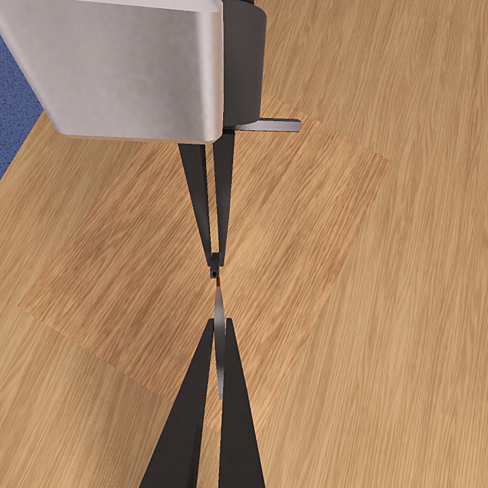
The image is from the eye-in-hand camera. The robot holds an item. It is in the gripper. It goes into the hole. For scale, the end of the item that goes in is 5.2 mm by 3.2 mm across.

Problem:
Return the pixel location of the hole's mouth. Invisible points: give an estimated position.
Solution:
(214, 274)

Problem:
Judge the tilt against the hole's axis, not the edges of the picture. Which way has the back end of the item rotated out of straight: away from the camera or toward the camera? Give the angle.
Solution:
Toward the camera, 2°

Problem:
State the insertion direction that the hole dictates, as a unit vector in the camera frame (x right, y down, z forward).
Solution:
[-0.05, -0.53, 0.85]

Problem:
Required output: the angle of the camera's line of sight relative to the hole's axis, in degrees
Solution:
40

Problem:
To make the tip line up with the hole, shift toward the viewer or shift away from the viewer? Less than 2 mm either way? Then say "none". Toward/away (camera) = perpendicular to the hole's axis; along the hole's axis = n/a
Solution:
none

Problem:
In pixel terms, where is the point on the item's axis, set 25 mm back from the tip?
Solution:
(218, 299)

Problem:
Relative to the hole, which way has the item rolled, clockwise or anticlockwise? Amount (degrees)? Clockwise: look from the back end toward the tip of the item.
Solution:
Unclear from this view: somewhere between 22 degrees clockwise and 26 degrees anticlockwise. I'd look again from closer, or from another side.

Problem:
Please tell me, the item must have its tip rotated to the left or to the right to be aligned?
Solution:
To the right.

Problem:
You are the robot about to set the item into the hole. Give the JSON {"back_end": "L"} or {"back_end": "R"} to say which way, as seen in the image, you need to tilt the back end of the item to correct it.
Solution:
{"back_end": "L"}

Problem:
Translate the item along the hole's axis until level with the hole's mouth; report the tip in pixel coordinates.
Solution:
(218, 273)

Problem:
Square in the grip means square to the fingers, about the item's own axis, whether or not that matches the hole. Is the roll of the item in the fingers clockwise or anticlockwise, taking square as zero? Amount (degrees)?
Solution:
Hard to tell from this view: somewhere between 23 degrees clockwise and 25 degrees anticlockwise. I'd look again from closer, or from another side.

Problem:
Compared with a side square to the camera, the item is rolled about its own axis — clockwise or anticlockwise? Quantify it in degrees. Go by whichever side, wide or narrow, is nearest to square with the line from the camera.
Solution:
Hard to tell from this view: somewhere between 25 degrees clockwise and 23 degrees anticlockwise. I'd look again from closer, or from another side.

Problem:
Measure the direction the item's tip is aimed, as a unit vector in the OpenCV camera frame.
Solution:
[-0.12, -0.51, 0.85]

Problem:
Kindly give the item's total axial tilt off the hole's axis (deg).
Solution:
4
